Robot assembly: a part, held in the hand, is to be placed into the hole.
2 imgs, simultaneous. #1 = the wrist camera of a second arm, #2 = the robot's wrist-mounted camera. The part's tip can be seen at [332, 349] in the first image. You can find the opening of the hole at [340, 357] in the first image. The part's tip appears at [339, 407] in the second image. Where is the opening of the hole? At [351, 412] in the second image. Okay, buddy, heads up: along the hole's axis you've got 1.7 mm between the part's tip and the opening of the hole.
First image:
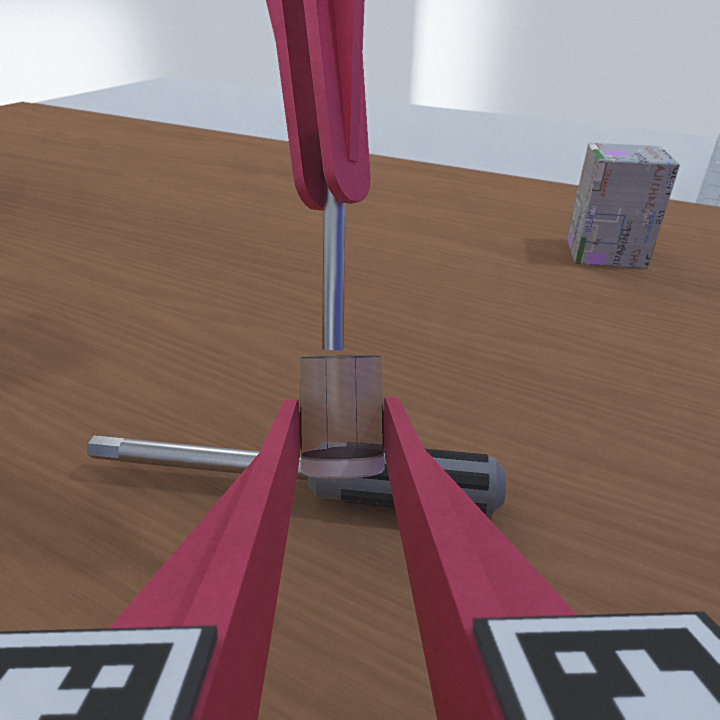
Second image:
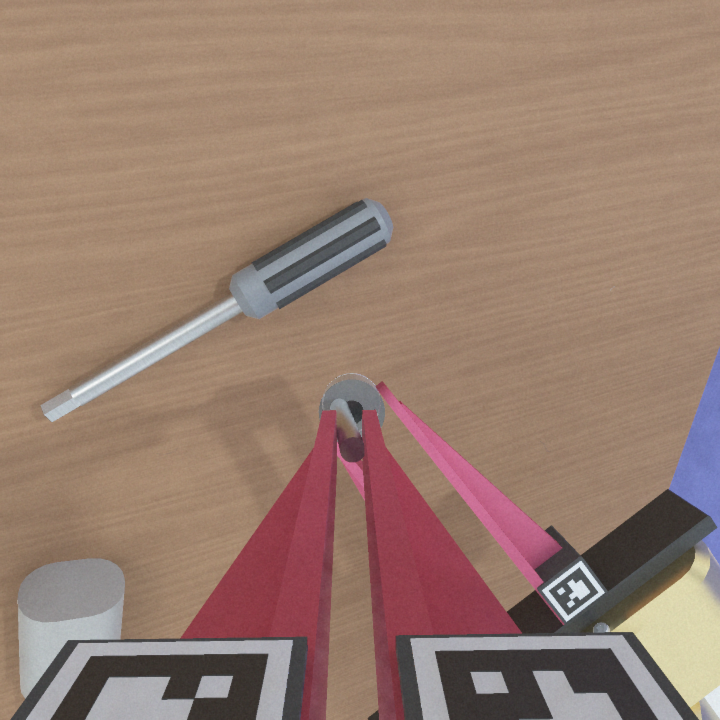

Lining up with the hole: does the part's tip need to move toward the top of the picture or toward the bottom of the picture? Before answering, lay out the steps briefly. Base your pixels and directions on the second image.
Tip at [339, 407], hole at [351, 412]
Gap along the axis ≈ 1.7 mm
Pushed straight in, it lands at [339, 406]
Its miss has a component of 5.8 px toward the top of the picture
Scale that way ≈ 3.78 px/mm
Offset = 5.8 / 3.78 = 1.5 mm
=> down
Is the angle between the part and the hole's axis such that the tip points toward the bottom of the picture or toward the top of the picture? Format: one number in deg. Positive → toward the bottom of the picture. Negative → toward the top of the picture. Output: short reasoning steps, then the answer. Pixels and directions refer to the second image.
Tip at [339, 407]
30 mm back along its center line: [346, 430]
If it were straight, that would be at [336, 425]
The difference has a component of 5.0 px toward the bottom of the picture
At about 4.74 px/mm, that's 5.0 / 4.74 = 1.1 mm
Its tail end leans asin(1.1 / 30) = 2° that way, so its tip points toward the top of the picture
=> -2
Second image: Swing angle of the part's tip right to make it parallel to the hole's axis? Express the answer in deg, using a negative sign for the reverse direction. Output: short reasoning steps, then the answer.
Tip at [339, 407]
30 mm back along its center line: [346, 430]
If it were straight, that would be at [336, 425]
The difference has a component of 9.8 px right
At about 4.77 px/mm, that's 9.8 / 4.77 = 2.1 mm
Its tail end leans asin(2.1 / 30) = 4° that way, so its tip points left
=> 4
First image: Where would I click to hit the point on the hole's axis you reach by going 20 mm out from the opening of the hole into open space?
[338, 262]
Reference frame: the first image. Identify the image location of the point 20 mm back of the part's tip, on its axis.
[333, 256]
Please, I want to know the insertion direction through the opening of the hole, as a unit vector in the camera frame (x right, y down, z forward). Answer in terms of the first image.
[0.02, 1.00, -0.02]
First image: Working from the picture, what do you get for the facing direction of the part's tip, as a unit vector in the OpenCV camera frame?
[-0.01, 1.00, 0.05]
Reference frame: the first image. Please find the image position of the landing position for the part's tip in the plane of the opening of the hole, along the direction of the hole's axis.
[332, 357]
